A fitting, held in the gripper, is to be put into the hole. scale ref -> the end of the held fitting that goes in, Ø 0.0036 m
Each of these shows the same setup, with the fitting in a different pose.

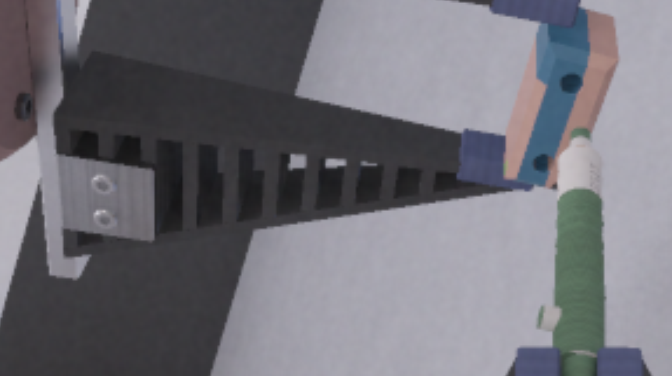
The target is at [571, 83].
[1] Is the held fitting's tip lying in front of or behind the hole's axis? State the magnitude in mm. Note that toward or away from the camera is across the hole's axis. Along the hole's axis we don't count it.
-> behind, 3.7 mm

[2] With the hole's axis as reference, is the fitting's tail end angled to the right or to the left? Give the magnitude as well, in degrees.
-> left, 2 degrees

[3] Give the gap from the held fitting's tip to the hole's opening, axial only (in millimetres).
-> 10.7 mm

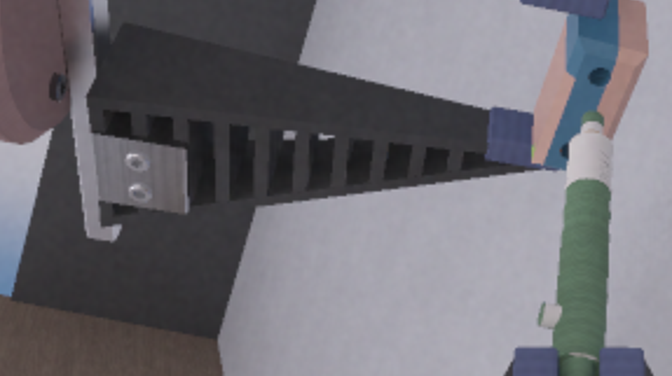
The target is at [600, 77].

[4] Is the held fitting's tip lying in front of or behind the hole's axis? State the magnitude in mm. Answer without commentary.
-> in front, 0.1 mm

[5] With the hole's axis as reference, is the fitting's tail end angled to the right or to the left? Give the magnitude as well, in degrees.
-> left, 3 degrees

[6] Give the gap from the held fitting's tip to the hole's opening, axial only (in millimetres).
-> 11.4 mm

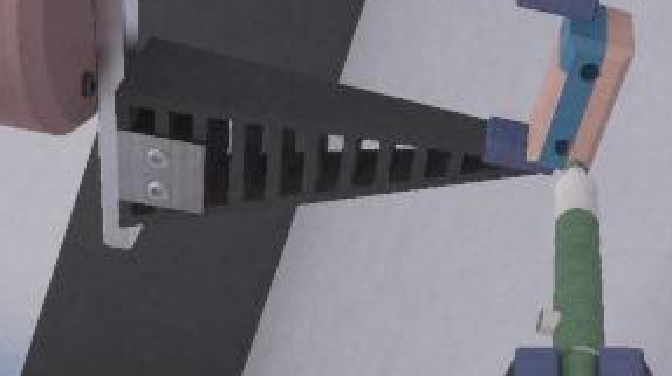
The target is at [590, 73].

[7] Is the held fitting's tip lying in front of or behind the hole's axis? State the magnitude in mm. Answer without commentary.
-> behind, 4.8 mm

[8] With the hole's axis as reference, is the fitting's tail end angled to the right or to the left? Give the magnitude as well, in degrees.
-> right, 1 degree

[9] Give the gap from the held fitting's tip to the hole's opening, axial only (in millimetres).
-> 24.9 mm

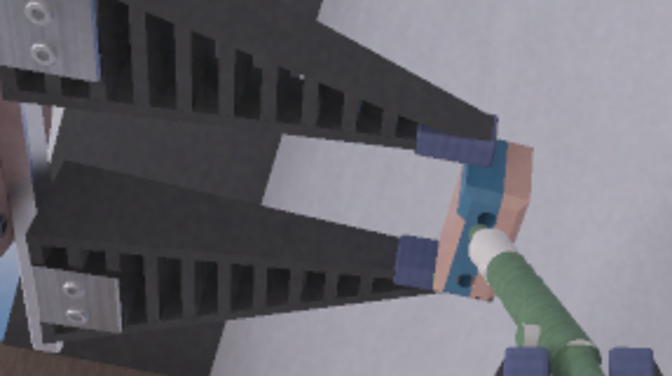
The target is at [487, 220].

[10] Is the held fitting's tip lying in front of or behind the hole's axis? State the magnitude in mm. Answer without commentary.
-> in front, 10.2 mm

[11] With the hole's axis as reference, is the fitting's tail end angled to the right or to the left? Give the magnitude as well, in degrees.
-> right, 17 degrees

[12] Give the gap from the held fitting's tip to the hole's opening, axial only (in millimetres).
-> 14.9 mm

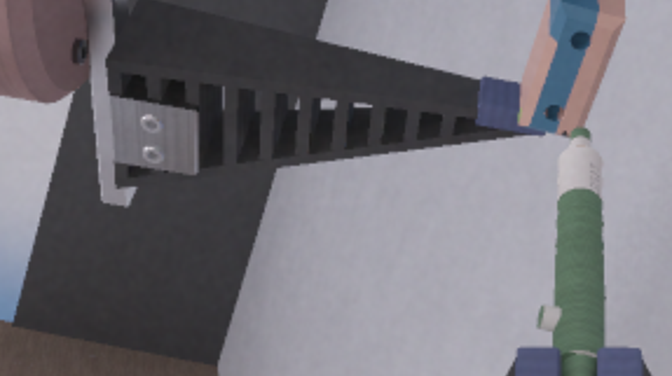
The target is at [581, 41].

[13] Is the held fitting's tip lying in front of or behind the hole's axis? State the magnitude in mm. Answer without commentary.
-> 0.0 mm

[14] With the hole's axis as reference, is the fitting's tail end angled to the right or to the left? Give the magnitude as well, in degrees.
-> 0 degrees

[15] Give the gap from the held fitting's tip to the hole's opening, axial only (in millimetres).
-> 29.0 mm

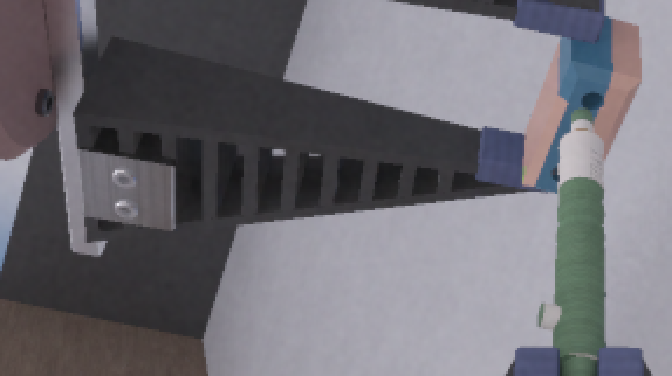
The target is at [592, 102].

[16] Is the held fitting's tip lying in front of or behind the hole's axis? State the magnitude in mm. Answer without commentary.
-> in front, 2.8 mm

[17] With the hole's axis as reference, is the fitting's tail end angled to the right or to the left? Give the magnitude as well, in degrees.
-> 0 degrees

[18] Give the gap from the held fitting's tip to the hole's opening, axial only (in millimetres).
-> 7.5 mm

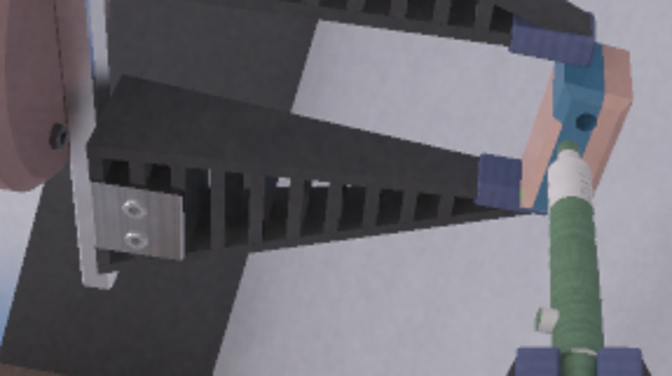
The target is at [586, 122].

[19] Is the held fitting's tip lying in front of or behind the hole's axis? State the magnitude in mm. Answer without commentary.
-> in front, 2.3 mm

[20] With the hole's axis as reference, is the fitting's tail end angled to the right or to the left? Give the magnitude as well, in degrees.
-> right, 1 degree

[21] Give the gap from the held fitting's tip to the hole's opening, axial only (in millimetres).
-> 10.6 mm

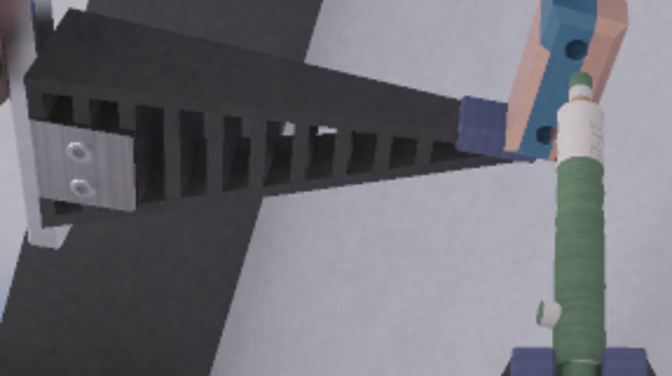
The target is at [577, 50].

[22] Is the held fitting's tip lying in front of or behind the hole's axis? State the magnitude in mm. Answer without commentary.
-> behind, 1.9 mm

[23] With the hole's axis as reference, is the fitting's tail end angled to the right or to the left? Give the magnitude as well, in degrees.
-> left, 1 degree

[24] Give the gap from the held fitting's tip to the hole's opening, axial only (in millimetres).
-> 5.4 mm
